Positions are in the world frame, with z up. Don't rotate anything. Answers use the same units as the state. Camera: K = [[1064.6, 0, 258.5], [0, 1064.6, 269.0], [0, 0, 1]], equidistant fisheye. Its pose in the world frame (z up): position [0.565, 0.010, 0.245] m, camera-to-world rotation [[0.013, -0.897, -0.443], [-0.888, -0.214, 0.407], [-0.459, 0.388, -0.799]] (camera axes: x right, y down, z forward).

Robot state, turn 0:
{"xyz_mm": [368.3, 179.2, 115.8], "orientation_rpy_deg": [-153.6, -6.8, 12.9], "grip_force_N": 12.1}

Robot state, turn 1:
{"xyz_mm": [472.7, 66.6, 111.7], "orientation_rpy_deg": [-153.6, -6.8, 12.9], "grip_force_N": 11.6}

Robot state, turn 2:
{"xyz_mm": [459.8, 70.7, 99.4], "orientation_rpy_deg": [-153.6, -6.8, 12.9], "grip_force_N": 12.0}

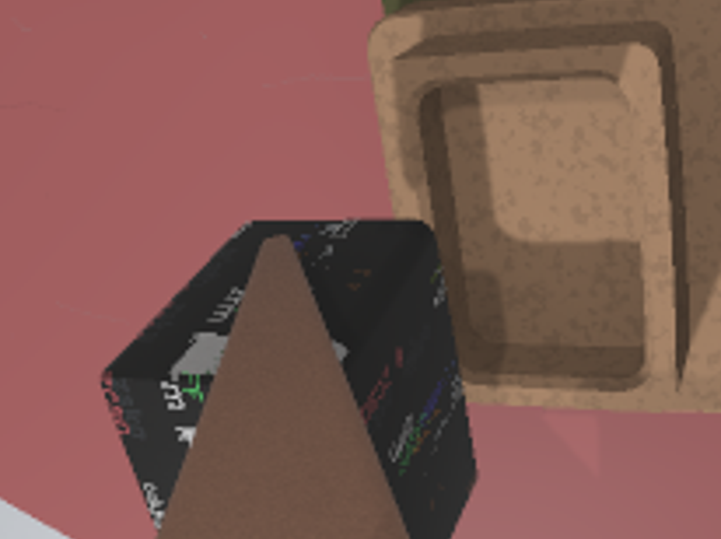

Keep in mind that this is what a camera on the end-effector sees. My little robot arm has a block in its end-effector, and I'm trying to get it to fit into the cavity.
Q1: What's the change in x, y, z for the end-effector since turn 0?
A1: [91.5, -108.5, -16.4]
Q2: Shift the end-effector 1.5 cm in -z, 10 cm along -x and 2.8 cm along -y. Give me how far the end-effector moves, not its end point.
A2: [-100.0, -28.0, -15.0]
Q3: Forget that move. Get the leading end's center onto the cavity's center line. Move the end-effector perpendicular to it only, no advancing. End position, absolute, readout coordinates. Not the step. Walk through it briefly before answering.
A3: Now at [459.8, 70.7, 99.4]
Move by [16.2, -22.6, 0.0]
x: 459.8 + 16.2 = 476.0
y: 70.7 - 22.6 = 48.1
z: 99.4 + 0.0 = 99.4
Answer: [476.0, 48.1, 99.4]
